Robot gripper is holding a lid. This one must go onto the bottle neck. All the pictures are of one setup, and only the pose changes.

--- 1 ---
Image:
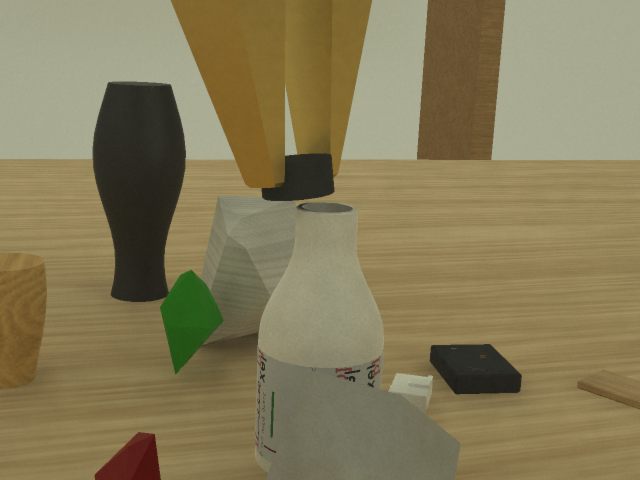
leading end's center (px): [298, 195]
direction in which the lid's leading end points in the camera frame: [0.08, 0.98, 0.19]

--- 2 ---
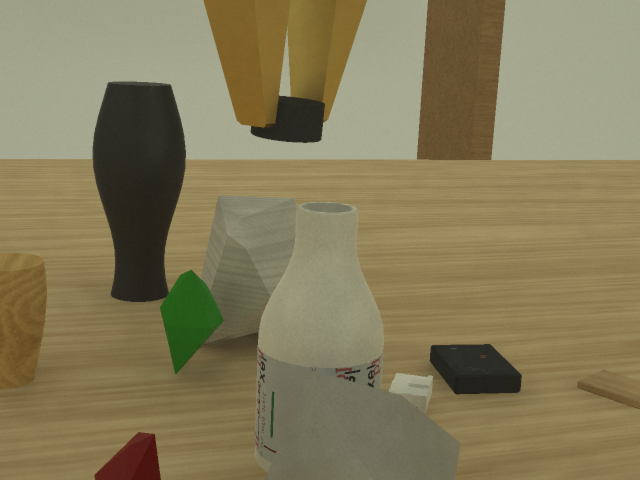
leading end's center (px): [286, 136]
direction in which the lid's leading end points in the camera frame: [-0.11, 0.96, 0.25]

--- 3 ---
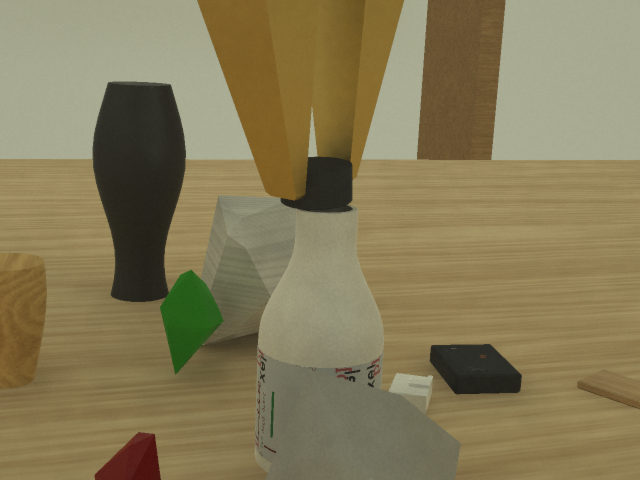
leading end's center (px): [316, 200]
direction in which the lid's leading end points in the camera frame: [0.01, 0.95, 0.31]

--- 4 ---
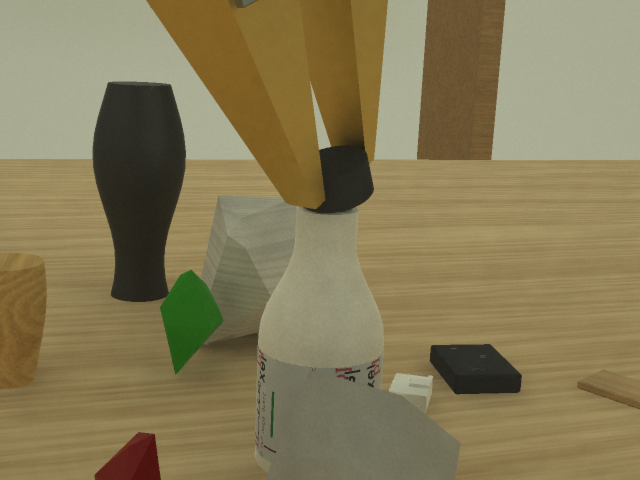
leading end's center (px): [337, 195]
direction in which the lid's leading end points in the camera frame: [0.20, 0.85, 0.49]

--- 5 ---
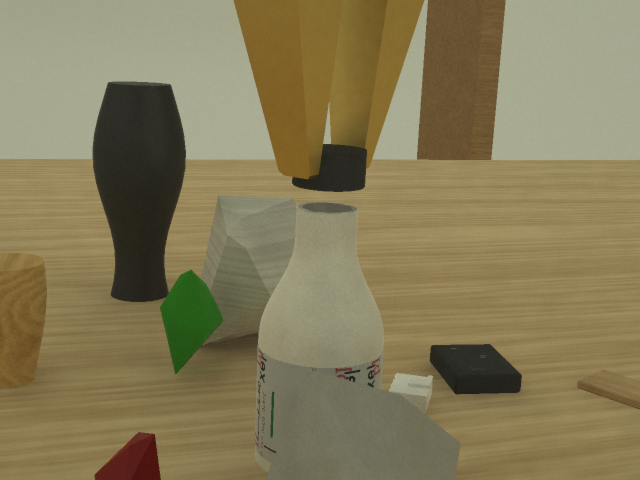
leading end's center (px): [328, 185]
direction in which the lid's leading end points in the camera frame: [-0.05, 0.97, 0.22]

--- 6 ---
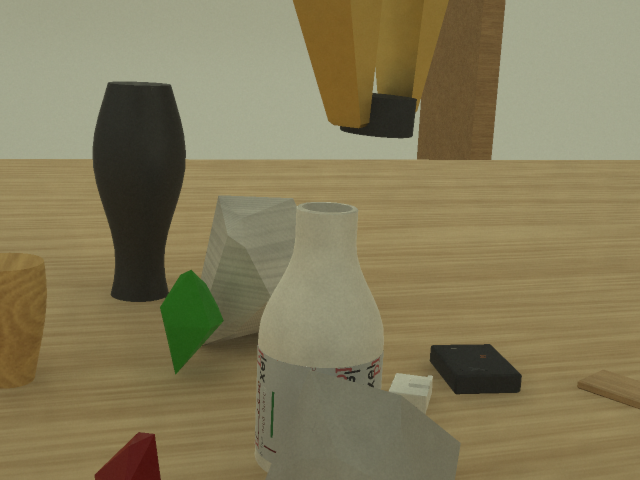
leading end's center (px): [376, 133]
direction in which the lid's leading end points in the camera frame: [-0.09, 0.97, 0.22]

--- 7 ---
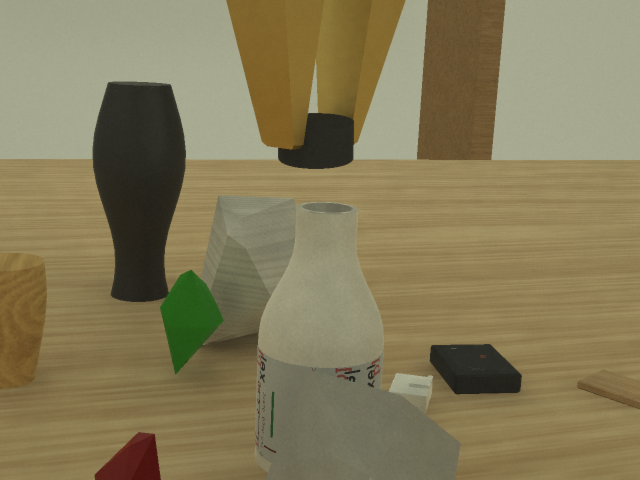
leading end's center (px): [315, 158]
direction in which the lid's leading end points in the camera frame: [0.00, 0.94, 0.35]

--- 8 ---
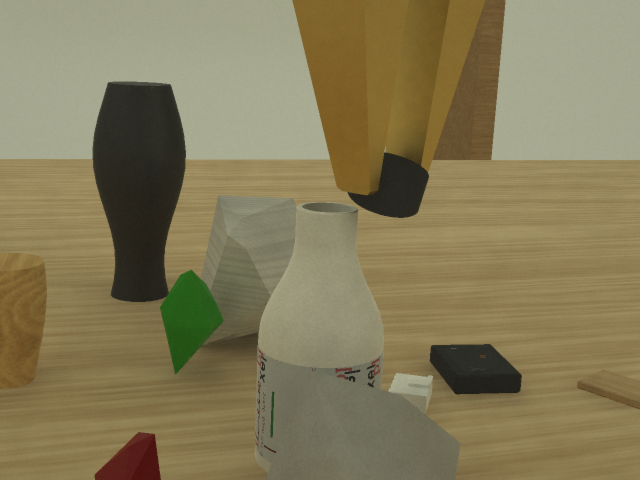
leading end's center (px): [383, 200]
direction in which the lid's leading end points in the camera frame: [-0.23, 0.87, 0.44]
